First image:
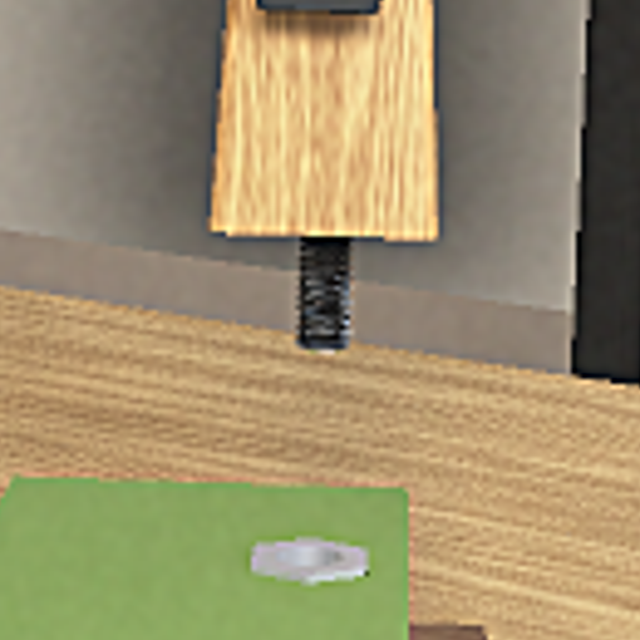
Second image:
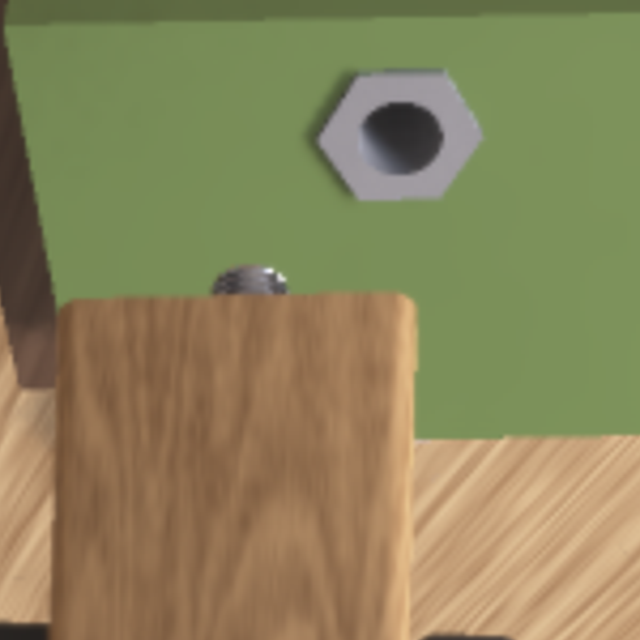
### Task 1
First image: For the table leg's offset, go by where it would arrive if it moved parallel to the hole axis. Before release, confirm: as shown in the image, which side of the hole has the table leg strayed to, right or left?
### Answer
Right

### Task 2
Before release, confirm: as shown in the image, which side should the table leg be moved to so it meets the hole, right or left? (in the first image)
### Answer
Left

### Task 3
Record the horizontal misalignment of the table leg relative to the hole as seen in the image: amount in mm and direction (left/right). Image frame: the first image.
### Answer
1 mm right

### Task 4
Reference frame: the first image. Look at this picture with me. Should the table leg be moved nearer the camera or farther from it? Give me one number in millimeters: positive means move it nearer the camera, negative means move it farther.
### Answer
+16 mm

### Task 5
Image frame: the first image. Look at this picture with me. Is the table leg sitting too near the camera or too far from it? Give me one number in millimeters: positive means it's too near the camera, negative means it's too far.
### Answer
-16 mm
